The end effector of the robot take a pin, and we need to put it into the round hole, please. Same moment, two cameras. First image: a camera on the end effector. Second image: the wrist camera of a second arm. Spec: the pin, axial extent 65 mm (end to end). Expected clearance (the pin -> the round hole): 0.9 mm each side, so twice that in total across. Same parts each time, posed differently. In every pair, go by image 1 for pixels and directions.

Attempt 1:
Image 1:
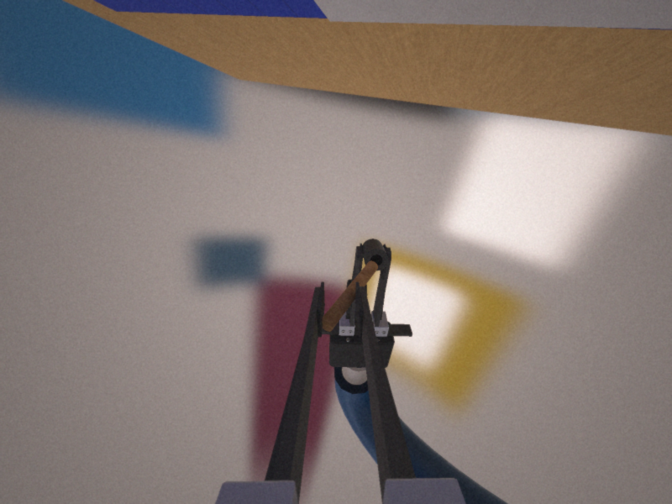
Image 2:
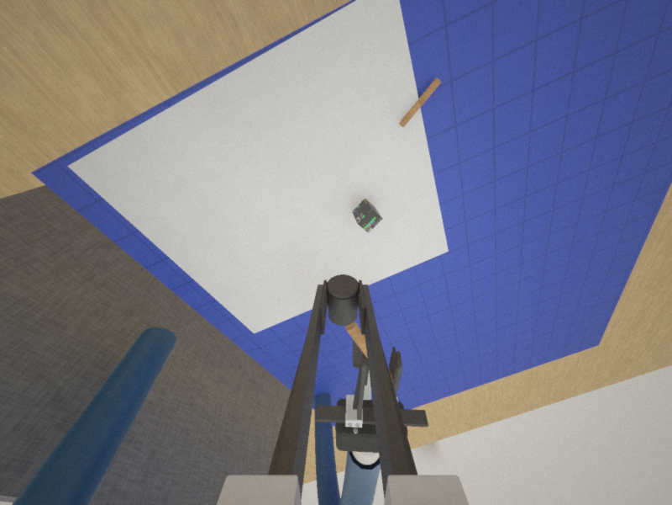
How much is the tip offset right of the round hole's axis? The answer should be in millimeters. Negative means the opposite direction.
-4.3
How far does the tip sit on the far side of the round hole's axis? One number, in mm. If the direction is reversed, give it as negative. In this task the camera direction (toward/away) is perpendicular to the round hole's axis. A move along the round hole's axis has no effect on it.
-5.1
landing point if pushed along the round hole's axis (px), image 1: [369, 256]
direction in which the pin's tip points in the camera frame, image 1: [0.51, -0.47, 0.72]

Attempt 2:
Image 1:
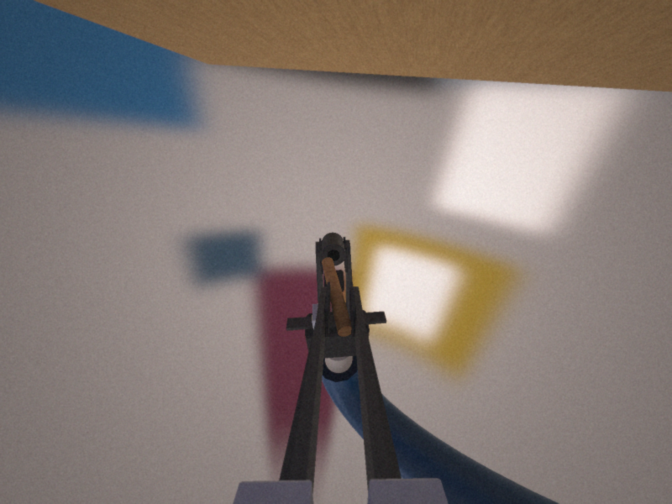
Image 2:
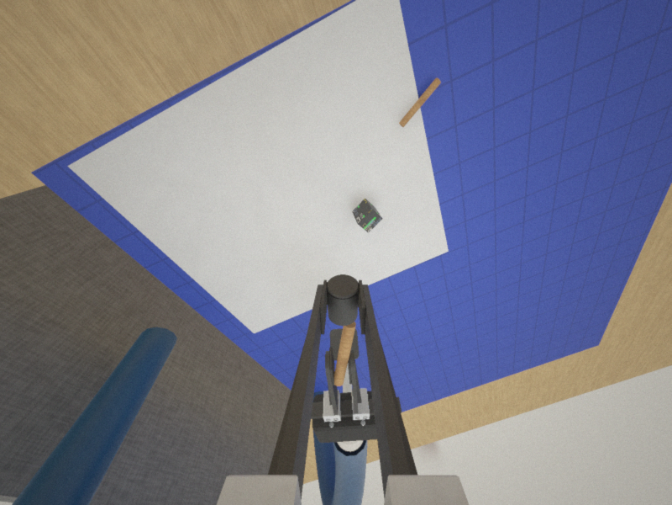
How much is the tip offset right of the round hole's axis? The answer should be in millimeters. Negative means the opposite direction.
-5.2
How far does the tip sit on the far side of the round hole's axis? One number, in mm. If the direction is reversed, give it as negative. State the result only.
-0.3
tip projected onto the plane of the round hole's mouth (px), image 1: [327, 255]
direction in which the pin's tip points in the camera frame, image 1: [-0.21, -0.55, 0.81]

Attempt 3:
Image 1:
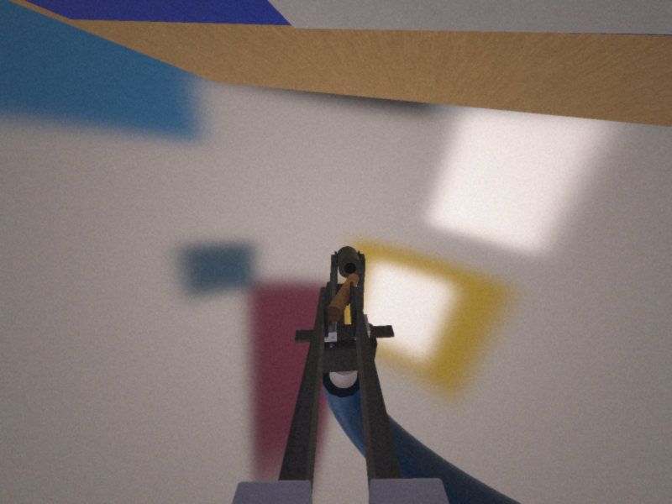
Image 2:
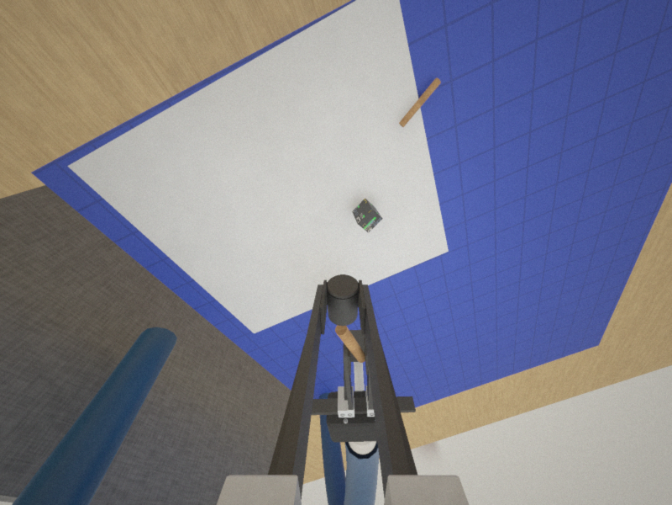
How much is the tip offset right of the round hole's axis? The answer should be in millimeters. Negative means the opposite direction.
0.8
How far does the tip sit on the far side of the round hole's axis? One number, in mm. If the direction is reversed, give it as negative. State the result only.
2.4
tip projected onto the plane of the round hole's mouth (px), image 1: [351, 270]
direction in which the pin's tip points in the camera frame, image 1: [0.21, -0.17, 0.96]

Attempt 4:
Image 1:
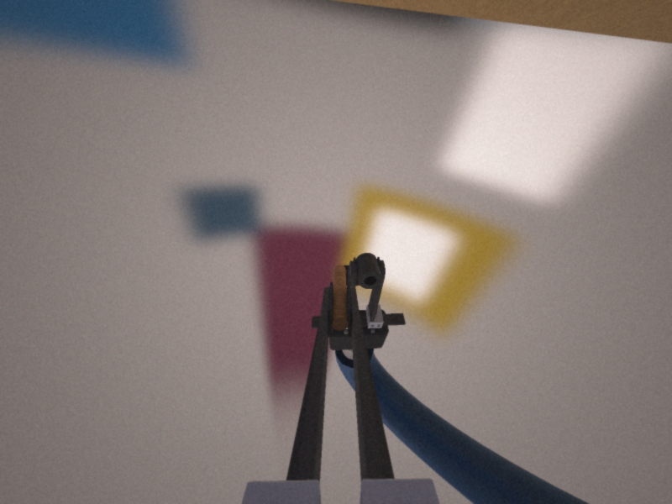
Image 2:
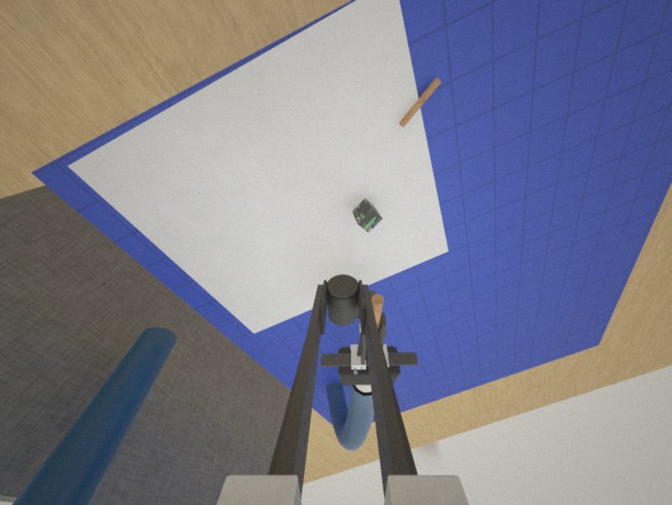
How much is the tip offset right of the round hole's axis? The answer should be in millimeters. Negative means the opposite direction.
-23.7
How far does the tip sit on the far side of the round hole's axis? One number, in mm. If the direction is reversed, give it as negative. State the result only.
-18.4
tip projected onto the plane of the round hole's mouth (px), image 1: [339, 268]
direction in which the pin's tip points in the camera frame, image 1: [-0.01, -0.37, 0.93]

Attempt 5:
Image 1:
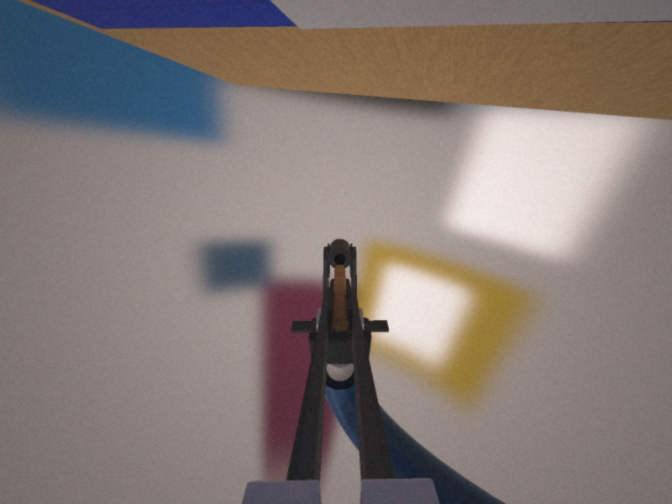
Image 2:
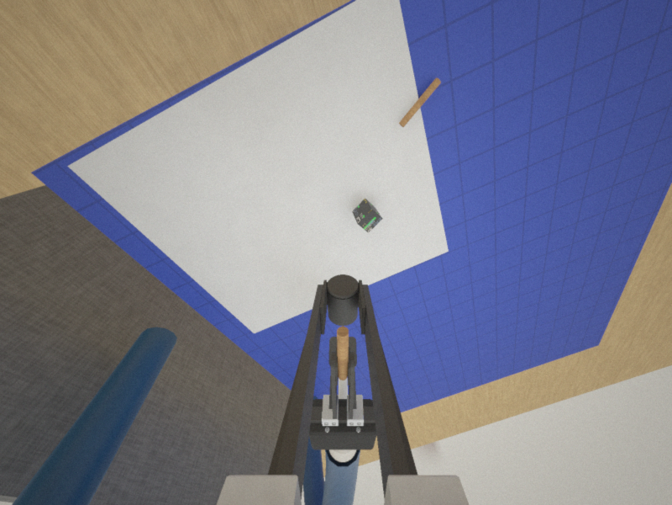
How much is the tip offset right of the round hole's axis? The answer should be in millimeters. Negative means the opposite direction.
0.0
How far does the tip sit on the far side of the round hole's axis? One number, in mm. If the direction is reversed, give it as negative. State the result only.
0.0
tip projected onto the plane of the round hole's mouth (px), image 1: [339, 259]
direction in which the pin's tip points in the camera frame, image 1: [-0.01, -0.37, 0.93]

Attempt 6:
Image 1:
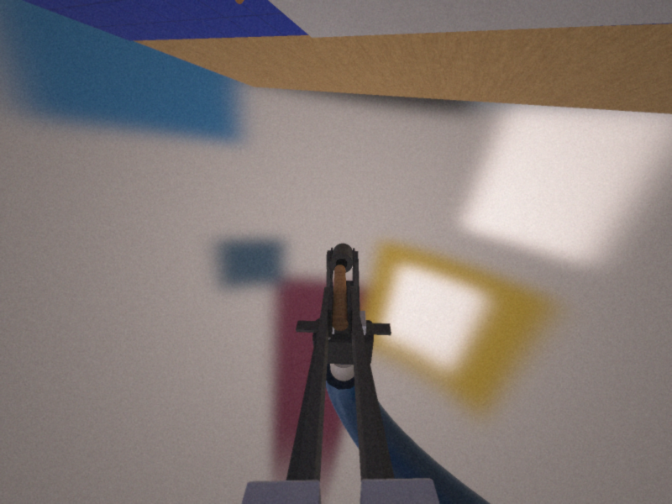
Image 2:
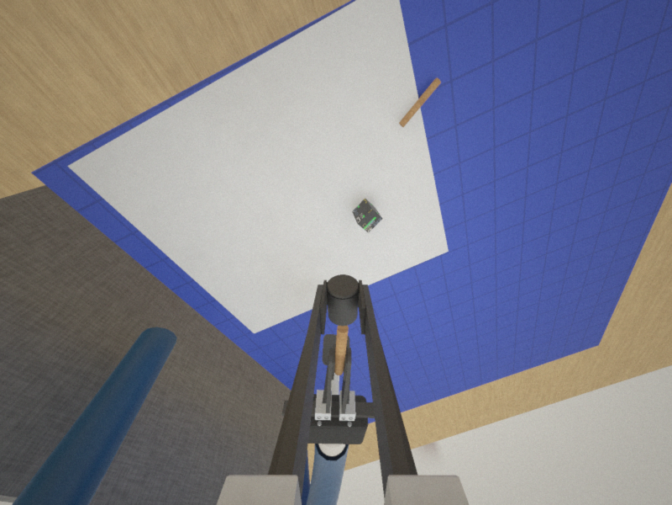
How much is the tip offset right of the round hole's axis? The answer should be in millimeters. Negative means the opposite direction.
-0.8
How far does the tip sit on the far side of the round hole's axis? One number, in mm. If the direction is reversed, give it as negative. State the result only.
-6.6
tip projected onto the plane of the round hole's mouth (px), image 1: [341, 257]
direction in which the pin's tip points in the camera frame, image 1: [-0.01, -0.37, 0.93]
